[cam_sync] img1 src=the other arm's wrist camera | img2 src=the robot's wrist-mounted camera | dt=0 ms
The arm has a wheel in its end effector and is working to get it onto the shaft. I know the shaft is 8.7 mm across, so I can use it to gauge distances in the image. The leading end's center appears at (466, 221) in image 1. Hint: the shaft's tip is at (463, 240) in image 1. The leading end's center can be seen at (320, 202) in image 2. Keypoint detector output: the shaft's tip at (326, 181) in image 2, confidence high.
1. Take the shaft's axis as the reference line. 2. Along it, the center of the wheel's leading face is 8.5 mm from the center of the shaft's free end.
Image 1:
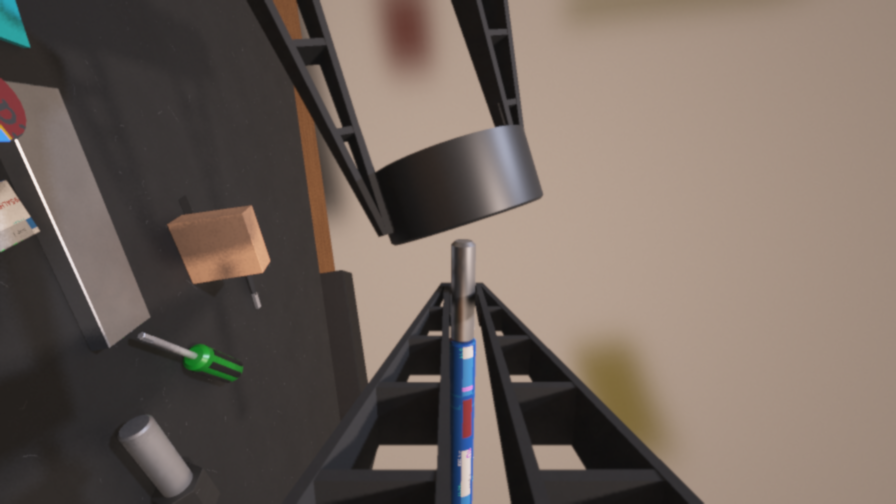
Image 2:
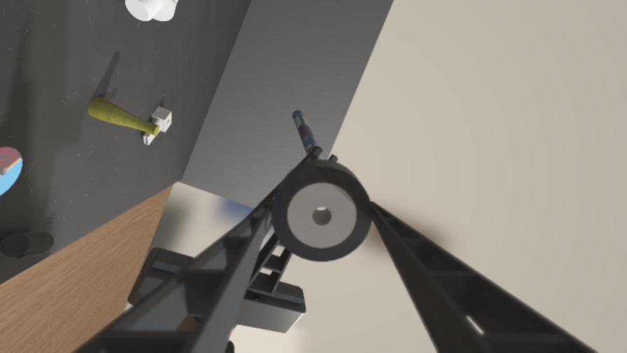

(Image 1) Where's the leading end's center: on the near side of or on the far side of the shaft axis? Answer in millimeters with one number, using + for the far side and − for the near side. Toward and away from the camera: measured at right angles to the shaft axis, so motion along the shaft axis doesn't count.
-9.6

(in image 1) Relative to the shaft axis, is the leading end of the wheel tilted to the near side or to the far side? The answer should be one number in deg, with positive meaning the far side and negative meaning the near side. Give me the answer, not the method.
-8

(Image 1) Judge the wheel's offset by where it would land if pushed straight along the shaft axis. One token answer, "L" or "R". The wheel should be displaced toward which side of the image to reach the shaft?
L

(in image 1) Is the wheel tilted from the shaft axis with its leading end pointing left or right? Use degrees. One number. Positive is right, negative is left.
19
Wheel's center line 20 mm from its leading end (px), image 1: (447, 160)
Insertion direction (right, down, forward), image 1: [0.00, 0.97, 0.26]
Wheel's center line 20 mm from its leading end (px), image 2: (321, 215)
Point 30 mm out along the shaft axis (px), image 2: (340, 213)
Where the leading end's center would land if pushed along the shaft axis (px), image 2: (317, 193)
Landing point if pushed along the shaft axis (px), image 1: (466, 247)
